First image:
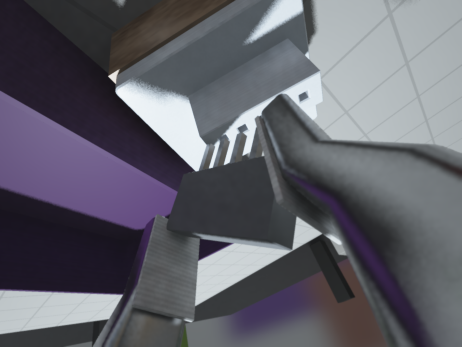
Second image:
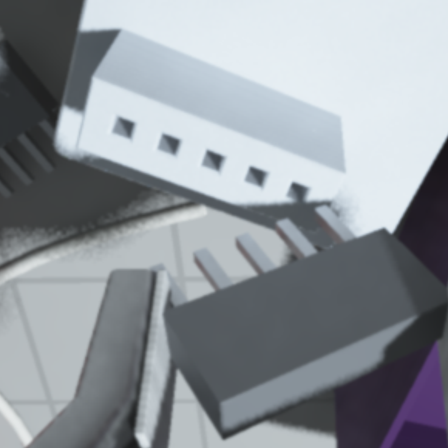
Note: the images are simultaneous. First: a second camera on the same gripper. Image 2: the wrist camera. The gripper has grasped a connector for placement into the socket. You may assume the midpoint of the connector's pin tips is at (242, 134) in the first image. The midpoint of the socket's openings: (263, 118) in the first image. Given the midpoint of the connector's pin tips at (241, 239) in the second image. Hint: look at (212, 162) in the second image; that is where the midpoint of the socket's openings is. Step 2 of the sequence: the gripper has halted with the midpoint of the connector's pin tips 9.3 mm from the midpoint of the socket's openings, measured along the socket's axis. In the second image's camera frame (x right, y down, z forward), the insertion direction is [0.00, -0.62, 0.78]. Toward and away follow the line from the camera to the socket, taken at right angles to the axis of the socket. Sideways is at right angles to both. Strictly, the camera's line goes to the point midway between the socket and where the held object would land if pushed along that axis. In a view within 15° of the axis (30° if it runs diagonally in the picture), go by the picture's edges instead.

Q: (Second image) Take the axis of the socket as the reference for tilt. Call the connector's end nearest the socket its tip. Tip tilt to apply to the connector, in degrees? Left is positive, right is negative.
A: -33°
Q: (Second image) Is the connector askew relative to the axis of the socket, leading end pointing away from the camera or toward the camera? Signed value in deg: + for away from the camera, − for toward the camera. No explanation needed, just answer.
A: -3
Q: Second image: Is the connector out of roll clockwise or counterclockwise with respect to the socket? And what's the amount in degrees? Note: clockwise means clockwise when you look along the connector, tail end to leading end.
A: counterclockwise, 23°
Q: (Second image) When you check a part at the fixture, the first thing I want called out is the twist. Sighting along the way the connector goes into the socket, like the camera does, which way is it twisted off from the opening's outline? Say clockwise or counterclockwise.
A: counterclockwise
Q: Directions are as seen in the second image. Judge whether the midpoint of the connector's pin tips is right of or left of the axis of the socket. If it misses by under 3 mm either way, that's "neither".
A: right
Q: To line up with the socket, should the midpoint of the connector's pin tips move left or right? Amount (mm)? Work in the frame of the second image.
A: left, 7.4 mm
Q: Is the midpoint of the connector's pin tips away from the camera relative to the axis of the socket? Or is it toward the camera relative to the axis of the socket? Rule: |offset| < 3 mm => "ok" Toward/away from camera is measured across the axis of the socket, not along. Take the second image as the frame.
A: away
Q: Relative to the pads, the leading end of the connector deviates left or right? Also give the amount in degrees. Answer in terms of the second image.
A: left, 31°
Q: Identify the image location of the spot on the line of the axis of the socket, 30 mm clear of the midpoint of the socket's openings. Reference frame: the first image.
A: (300, 184)
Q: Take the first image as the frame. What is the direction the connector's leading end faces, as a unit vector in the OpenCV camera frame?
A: [0.23, -0.90, 0.37]
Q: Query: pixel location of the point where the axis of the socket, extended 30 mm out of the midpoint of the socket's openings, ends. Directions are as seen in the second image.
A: (190, 256)
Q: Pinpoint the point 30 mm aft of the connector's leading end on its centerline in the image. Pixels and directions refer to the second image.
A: (335, 355)
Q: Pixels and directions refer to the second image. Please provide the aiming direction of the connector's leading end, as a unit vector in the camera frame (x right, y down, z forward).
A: [-0.52, -0.65, 0.56]
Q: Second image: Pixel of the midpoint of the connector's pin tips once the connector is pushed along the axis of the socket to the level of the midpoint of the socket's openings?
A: (245, 212)
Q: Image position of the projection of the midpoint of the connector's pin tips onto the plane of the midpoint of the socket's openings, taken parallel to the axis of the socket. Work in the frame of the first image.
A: (233, 117)
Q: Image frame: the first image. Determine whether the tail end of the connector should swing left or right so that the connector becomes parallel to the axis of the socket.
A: right
